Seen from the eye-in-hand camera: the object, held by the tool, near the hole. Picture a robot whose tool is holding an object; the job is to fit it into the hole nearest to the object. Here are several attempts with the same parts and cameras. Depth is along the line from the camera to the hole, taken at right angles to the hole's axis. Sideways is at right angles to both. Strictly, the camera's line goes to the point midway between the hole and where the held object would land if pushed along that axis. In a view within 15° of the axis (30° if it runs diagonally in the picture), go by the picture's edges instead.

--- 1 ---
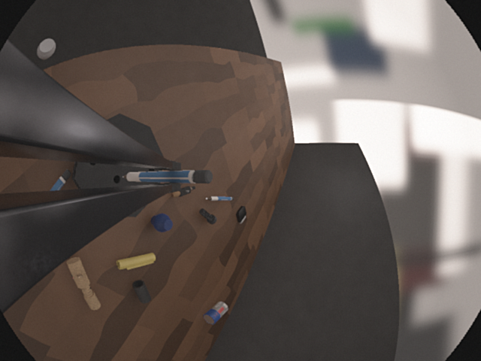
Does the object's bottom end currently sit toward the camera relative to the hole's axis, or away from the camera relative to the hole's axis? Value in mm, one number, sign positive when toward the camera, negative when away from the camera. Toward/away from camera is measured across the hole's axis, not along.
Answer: -2
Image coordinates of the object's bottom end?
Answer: (122, 176)

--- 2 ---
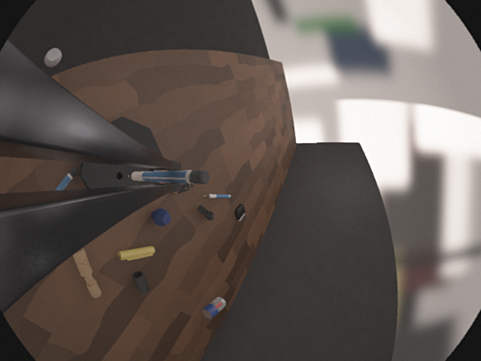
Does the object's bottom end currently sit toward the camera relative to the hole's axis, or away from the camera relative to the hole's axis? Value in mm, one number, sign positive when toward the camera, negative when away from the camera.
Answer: 0
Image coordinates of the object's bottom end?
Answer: (128, 176)

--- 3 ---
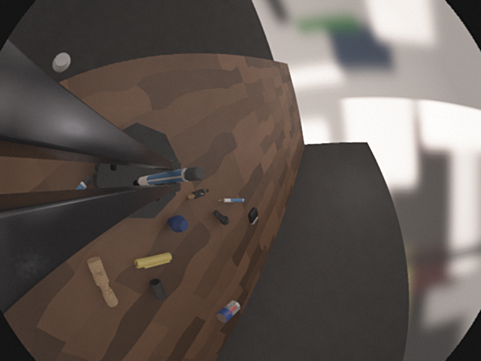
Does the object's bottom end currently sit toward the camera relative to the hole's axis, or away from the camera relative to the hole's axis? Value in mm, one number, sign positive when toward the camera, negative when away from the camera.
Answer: +4
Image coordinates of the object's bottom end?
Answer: (137, 182)

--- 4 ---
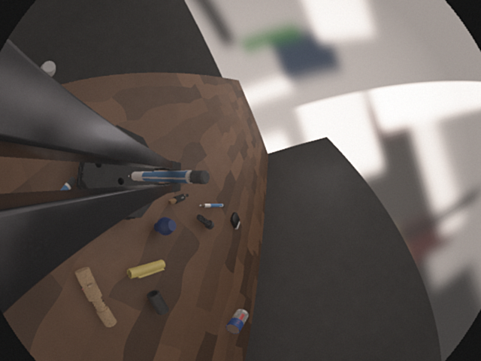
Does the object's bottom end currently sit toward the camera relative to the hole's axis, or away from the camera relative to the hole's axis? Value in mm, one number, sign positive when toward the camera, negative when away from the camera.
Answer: +2
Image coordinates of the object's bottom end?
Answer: (128, 176)

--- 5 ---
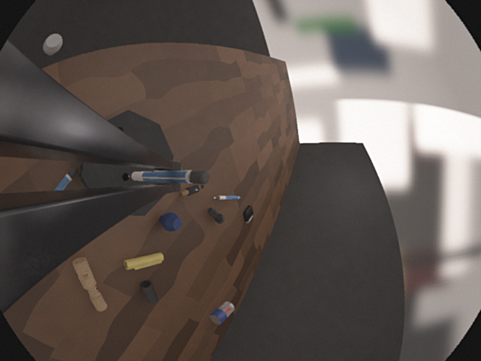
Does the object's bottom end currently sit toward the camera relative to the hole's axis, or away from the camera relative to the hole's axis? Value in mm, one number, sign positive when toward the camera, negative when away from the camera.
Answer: -4
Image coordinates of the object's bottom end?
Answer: (128, 176)

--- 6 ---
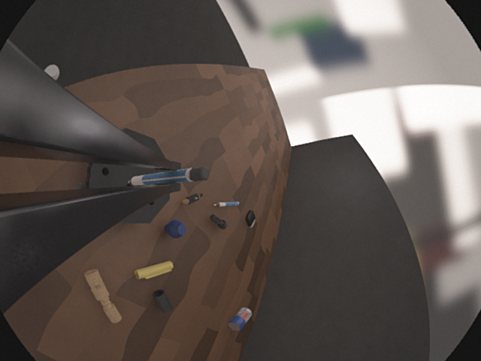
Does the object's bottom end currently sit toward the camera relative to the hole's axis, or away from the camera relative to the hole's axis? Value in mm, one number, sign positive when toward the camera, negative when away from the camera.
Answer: +5
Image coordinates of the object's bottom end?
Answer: (128, 181)

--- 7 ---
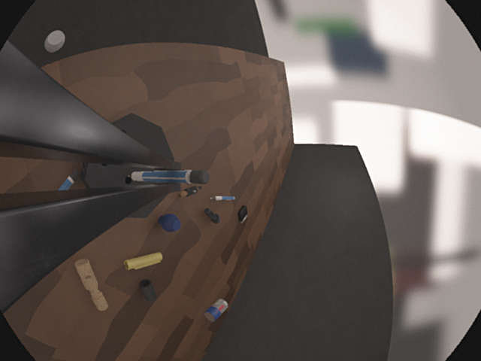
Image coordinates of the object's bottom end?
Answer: (128, 176)

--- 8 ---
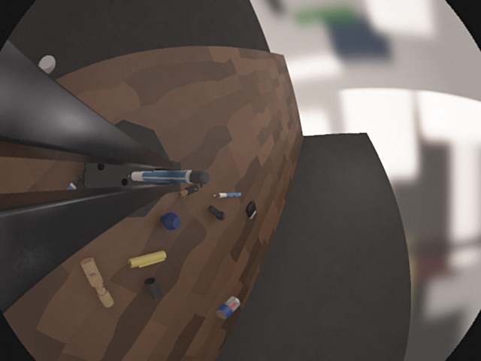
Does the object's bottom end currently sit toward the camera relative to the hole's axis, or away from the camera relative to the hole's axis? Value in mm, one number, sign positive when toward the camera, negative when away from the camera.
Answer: +1
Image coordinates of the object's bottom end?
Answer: (128, 176)
